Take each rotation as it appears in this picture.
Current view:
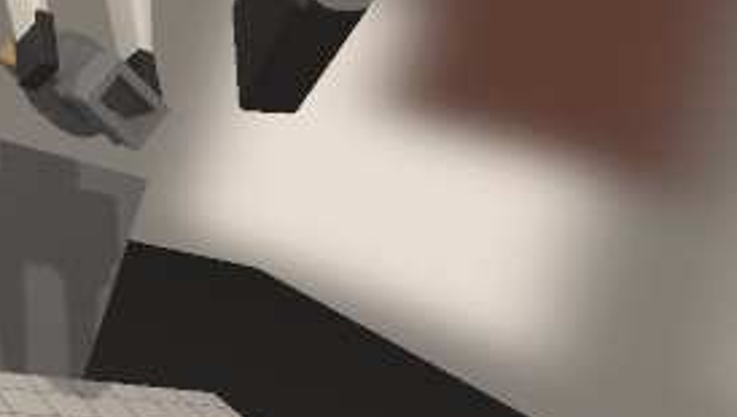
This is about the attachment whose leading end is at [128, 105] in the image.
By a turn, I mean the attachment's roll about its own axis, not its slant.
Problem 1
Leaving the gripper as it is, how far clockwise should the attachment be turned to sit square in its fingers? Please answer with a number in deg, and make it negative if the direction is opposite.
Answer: -21.8
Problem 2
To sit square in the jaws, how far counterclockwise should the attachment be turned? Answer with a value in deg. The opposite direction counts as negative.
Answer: 21.8
